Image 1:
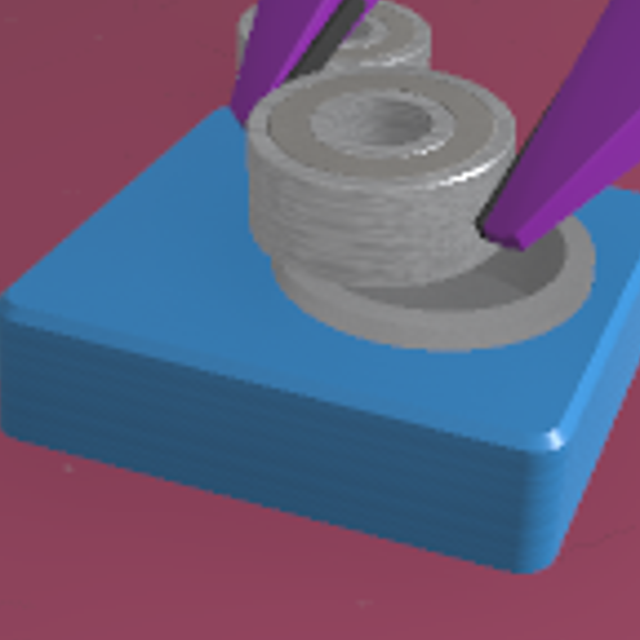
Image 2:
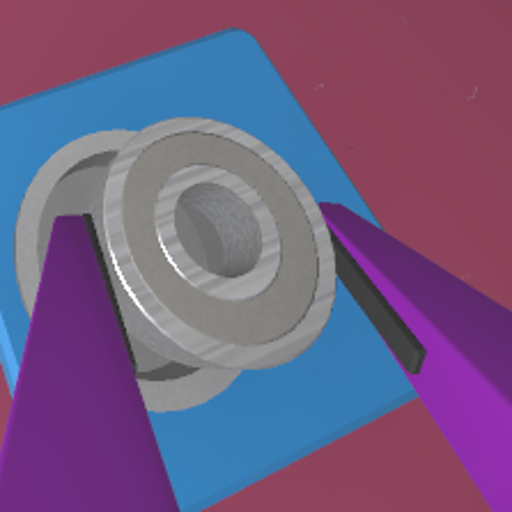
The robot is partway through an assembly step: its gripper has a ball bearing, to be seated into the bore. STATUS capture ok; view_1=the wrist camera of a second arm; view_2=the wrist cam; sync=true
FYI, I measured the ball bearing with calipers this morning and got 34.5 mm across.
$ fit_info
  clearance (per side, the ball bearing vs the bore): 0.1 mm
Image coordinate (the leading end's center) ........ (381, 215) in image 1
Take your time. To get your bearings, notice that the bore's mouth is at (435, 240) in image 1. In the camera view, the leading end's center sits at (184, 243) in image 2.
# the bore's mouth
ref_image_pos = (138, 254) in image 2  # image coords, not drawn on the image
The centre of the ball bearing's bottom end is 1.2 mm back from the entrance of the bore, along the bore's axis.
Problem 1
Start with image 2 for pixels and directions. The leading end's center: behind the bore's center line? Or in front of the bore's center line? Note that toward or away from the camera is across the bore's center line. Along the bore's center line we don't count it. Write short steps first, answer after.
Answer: Image 2: leading end at (184, 243), bore at (138, 254)
Image 1: leading end at (381, 215), bore at (435, 240)
Let g be the gap along the axis, d the offset away from image 2's camera, and s the offset downward in image 2
s ≈ 0.4 mm
In image 2 it looks 8.1 mm out along the axis: 0.3 g + 0.96 d - 0.01 s = 8.1
In image 1 it looks 2.7 mm out along the axis: 0.87 g + 0.18 d + 0.46 s = 2.7
Solving: g = 1.2 mm, d = 8.1 mm
Answer: Behind
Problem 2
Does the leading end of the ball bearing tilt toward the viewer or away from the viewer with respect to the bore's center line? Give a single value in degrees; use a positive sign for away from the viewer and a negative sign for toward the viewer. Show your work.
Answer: Leading end at (184, 243)
10 mm back along its center line: (207, 232)
If it were straight, that would be at (207, 237)
The difference has a component of 1.8 px away from the viewer
At about 6.02 px/mm, that's 1.8 / 6.02 = 0.3 mm
Its rear end leans asin(0.3 / 10) = 2° that way, so its leading end points toward the viewer
Answer: -2
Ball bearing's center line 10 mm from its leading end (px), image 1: (382, 149)
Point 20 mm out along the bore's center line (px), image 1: (446, 103)
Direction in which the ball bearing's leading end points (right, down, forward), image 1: [-0.05, 0.90, 0.43]
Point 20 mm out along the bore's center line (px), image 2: (178, 242)
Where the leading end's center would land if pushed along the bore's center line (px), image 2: (182, 244)
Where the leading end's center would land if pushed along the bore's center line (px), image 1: (380, 223)
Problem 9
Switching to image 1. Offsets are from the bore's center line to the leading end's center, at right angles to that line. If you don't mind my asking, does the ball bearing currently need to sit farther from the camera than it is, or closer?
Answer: closer
